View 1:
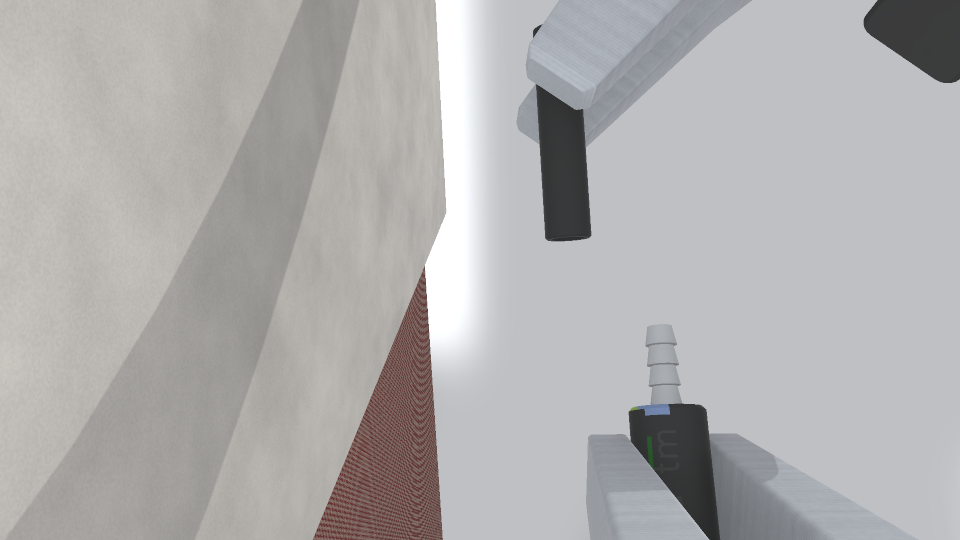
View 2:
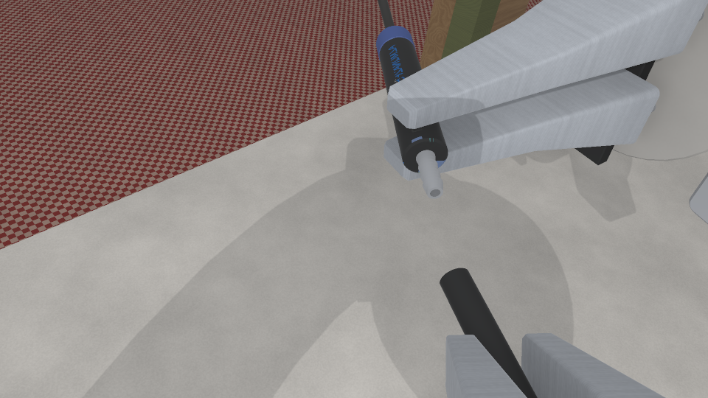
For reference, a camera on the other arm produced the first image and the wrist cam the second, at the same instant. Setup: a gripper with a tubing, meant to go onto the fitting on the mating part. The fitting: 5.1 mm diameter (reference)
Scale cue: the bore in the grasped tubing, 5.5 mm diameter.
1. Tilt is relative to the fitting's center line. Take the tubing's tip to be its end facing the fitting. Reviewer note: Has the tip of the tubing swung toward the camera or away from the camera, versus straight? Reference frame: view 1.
The tip has swung 13° away from the camera.
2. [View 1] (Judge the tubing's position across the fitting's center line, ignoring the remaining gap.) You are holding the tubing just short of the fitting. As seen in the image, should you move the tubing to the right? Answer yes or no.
Yes
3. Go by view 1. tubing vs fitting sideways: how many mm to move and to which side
13.9 mm, right
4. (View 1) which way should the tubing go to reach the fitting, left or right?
right
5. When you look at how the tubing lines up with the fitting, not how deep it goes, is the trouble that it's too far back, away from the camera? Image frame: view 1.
No
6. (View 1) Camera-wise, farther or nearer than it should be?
Nearer
